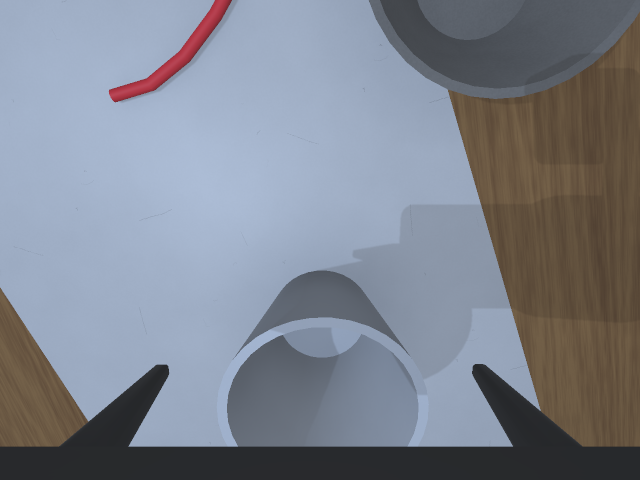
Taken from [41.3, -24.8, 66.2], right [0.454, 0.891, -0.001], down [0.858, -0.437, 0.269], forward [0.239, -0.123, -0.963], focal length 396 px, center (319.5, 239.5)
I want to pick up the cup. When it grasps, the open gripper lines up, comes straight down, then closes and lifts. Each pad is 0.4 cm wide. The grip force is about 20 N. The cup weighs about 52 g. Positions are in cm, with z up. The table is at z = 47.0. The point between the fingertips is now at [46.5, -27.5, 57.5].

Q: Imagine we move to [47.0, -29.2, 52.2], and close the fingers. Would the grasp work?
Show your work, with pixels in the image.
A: Open fingertips: [189, 318] and [385, 318]
Their height above the table: 5.2 cm
Way in: a finger hits the cup at [398, 345].
Answer: No.

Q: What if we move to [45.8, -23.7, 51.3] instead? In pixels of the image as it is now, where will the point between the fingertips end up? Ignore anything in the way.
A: [399, 223]

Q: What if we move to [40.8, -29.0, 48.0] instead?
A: [233, 163]

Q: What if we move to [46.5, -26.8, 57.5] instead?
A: [342, 360]

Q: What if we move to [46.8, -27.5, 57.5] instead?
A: [326, 379]

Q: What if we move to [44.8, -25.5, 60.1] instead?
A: [377, 339]

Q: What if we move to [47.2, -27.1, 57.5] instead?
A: [348, 387]
